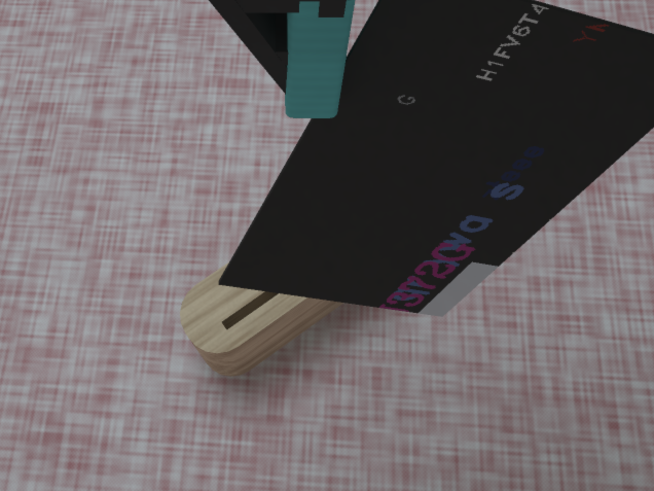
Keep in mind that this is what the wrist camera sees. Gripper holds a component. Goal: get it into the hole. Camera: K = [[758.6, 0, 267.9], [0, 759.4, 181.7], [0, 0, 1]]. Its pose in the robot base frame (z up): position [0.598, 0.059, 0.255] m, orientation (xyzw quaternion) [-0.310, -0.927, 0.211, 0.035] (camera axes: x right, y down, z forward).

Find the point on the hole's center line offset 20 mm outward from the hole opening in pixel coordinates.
(299, 249)

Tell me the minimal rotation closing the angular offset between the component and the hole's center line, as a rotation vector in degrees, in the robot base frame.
[3, 26, 0]

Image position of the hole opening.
(301, 271)

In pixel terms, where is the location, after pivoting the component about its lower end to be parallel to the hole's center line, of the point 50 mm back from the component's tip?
(339, 217)

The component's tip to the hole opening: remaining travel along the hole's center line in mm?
51.9 mm

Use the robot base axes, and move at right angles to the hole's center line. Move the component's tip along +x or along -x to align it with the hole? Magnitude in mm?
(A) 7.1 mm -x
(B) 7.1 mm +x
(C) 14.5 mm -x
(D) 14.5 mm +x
A

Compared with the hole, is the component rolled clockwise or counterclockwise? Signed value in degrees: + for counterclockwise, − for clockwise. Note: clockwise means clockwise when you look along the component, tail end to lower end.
-35

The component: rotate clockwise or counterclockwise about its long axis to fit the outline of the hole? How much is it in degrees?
Counterclockwise, 35 degrees

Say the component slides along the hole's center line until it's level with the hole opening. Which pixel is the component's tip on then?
(332, 349)

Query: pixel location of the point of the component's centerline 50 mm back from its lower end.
(446, 167)

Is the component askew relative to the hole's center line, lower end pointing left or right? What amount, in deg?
Left, 22 degrees

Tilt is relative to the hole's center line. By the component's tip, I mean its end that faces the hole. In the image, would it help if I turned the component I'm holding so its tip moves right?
Yes

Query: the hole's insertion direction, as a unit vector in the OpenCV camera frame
[0.07, 0.41, 0.91]

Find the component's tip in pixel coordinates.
(334, 300)

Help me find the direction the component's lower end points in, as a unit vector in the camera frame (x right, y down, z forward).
[-0.32, 0.58, 0.75]

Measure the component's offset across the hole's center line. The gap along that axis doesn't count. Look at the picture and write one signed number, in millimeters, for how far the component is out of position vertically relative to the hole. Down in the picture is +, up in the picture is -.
+23.3 mm

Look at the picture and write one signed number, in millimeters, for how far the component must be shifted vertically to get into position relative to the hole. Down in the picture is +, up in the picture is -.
-23.3 mm

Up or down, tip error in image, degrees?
Down 12°

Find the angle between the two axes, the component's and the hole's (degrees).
26 degrees
